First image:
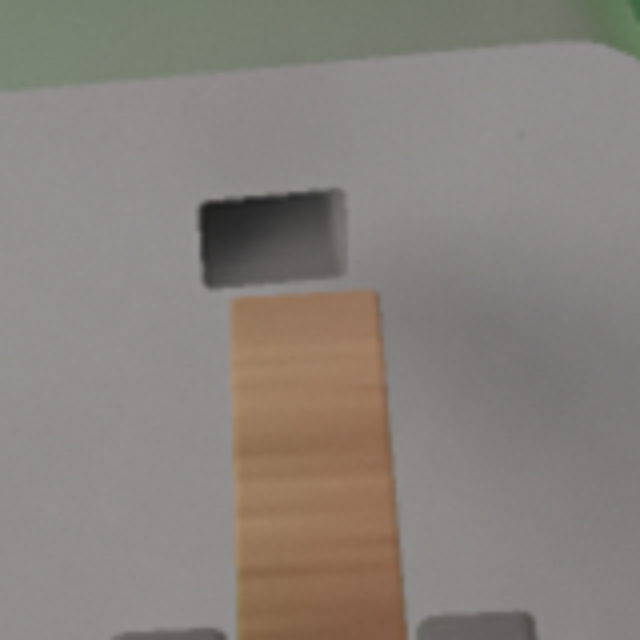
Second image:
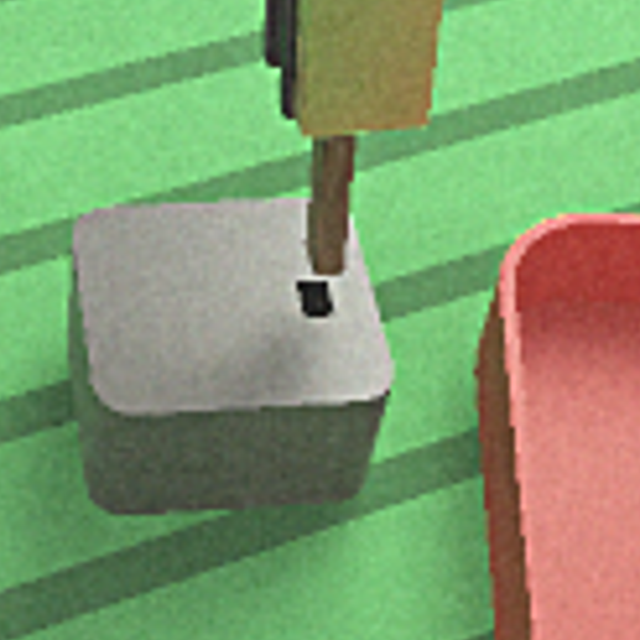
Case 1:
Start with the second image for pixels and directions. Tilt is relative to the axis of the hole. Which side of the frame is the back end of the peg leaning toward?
Left

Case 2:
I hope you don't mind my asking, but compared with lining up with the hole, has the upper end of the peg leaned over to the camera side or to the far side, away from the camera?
Far side
